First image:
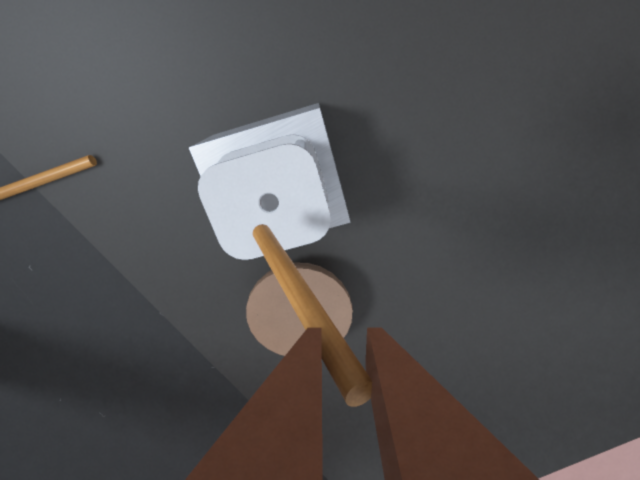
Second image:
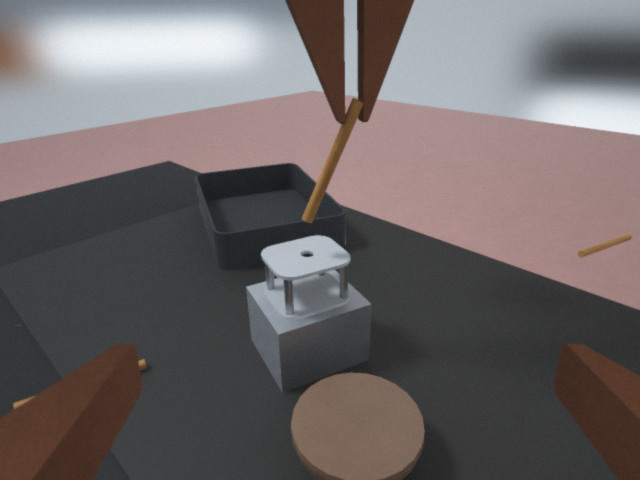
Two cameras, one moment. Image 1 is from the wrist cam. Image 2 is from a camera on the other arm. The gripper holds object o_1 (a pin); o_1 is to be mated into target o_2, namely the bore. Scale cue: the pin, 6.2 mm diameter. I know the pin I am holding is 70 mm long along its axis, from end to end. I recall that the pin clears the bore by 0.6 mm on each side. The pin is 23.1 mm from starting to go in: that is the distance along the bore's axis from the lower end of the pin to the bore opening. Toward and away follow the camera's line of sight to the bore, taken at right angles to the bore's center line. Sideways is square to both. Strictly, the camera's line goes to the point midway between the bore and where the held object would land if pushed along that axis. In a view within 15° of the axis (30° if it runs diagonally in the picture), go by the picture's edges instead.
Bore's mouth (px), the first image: (269, 203)
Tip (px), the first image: (261, 232)
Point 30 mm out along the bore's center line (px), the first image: (258, 231)
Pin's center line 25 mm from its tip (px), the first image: (284, 270)
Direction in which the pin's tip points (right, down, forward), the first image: [-0.39, -0.44, 0.81]
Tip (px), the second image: (307, 220)
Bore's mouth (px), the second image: (307, 253)
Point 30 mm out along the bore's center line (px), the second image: (306, 206)
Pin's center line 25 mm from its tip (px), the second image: (323, 180)
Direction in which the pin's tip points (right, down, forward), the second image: [-0.37, 0.82, 0.43]
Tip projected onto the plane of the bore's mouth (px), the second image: (308, 256)
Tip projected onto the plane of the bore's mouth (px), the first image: (269, 210)

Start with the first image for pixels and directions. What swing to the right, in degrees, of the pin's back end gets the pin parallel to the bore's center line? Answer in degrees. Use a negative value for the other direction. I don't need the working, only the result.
-22

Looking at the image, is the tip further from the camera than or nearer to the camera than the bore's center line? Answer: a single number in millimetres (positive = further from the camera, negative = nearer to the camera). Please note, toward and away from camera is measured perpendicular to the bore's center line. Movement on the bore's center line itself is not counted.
3

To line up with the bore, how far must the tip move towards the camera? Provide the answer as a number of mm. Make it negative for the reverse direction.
3
